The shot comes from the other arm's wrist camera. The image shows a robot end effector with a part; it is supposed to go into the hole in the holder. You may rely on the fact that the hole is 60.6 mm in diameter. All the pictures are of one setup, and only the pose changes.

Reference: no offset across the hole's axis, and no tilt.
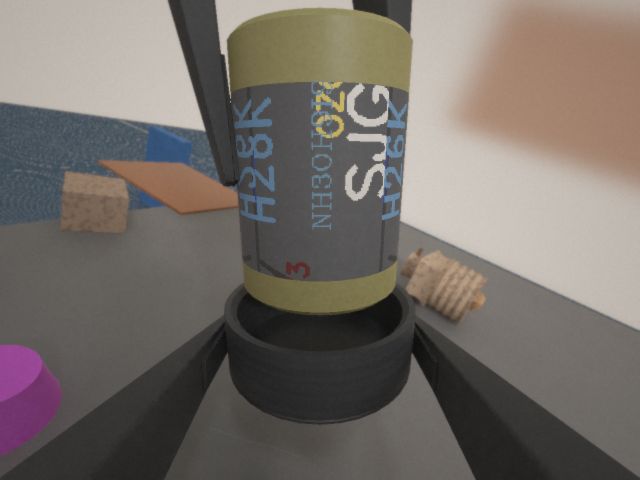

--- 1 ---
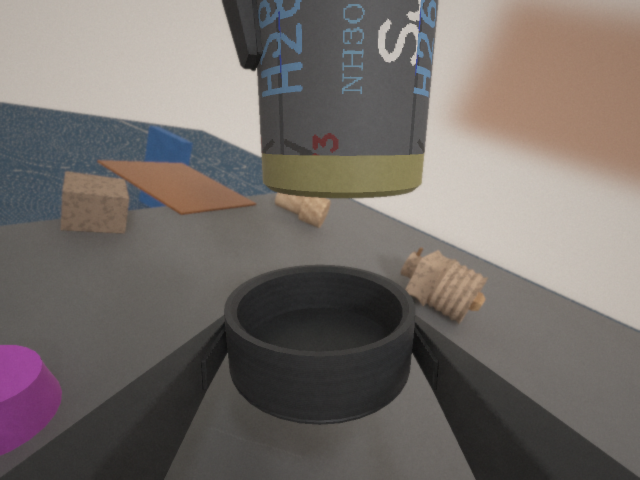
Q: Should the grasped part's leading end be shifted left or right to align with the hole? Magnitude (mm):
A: 7 mm left
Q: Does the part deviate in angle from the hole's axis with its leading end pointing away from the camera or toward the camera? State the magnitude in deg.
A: 0°
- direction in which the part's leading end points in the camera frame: [0.00, 0.96, 0.29]

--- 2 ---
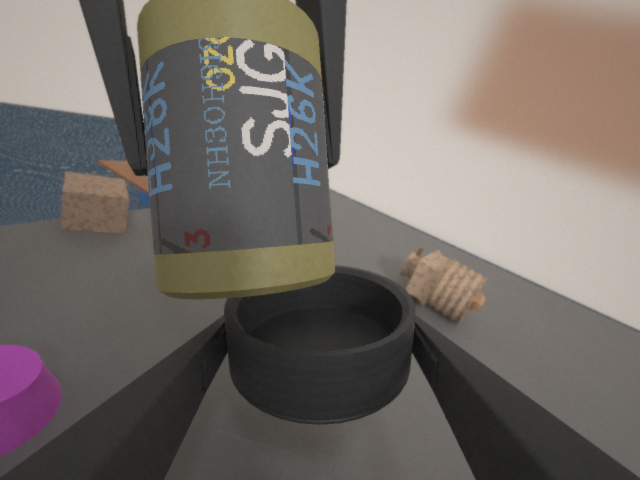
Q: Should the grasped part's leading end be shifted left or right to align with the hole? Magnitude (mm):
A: 23 mm right
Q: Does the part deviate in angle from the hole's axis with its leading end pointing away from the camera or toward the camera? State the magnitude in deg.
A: 16° toward
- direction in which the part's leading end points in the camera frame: [0.07, 1.00, 0.01]

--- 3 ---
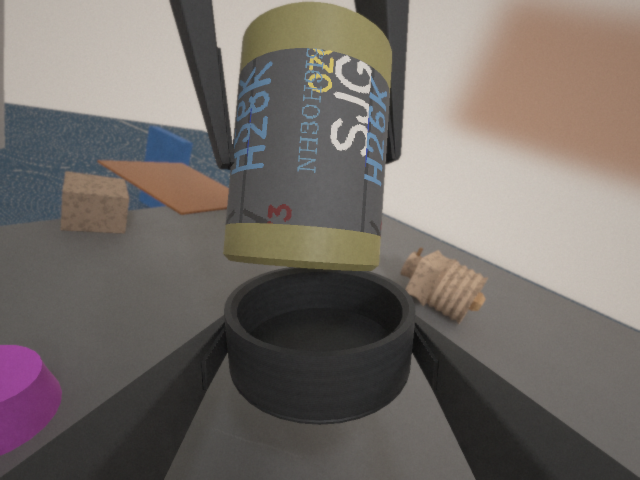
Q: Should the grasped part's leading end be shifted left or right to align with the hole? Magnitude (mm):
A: 7 mm right
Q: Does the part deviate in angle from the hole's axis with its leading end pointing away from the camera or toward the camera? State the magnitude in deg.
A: 19° toward
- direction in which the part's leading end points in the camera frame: [-0.07, 1.00, -0.05]

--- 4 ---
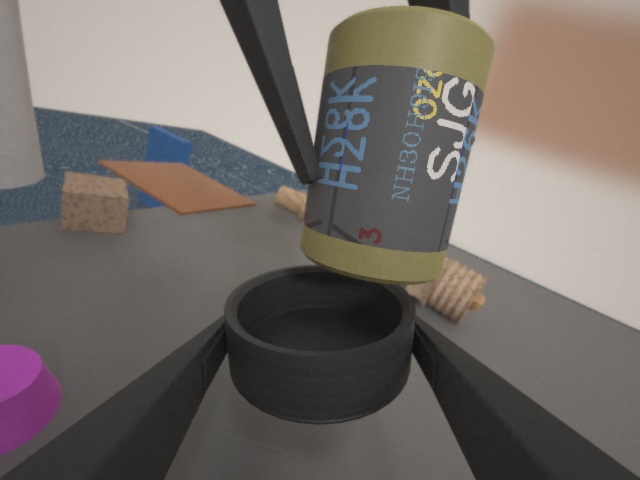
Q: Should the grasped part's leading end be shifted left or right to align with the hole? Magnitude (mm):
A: 18 mm left
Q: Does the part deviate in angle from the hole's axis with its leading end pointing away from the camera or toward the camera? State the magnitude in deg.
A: 5° toward
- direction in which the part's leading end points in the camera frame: [-0.15, 0.97, 0.21]

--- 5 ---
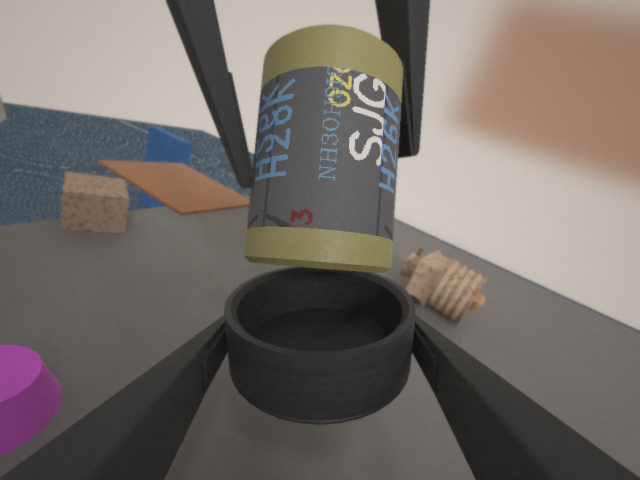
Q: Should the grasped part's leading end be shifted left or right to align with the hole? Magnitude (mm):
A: 1 mm right
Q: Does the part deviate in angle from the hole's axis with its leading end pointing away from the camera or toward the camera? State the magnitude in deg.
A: 21° toward
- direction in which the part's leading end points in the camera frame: [-0.08, 0.99, -0.08]

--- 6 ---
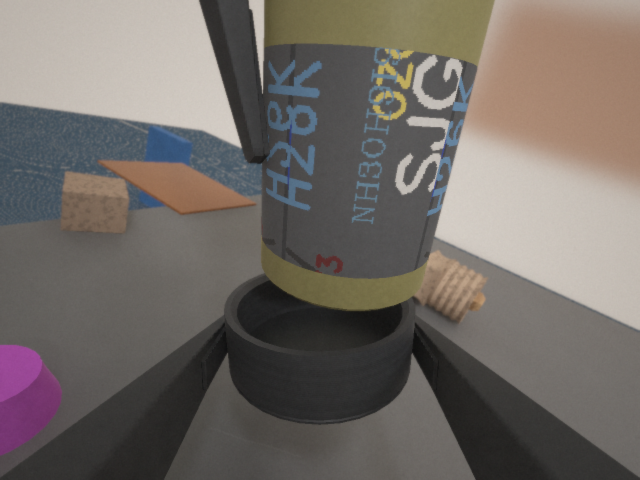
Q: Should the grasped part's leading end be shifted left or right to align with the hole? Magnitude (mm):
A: 7 mm left
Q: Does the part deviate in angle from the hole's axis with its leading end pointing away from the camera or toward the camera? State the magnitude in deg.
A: 8° away
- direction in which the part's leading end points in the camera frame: [-0.09, 0.91, 0.41]

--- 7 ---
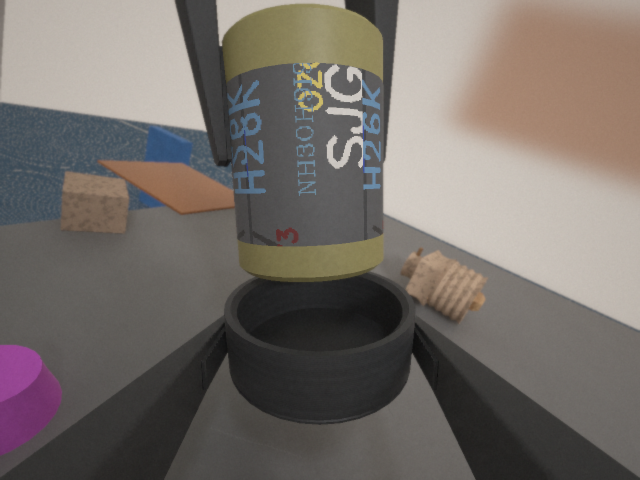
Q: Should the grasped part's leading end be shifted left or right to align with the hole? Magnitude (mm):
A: 3 mm right
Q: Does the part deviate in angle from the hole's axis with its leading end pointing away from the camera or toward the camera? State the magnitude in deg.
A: 7° toward
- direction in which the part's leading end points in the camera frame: [0.04, 0.99, 0.16]
